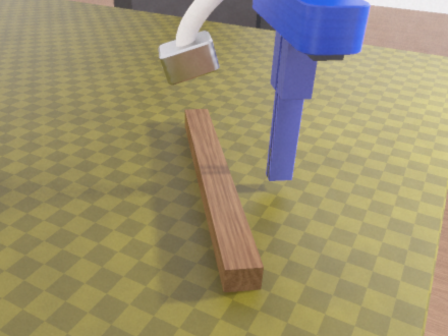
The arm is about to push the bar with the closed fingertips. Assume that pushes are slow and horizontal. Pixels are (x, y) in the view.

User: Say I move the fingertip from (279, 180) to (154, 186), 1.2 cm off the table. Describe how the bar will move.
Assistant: It slides, and turns clockwise by about 30° (seen from above).
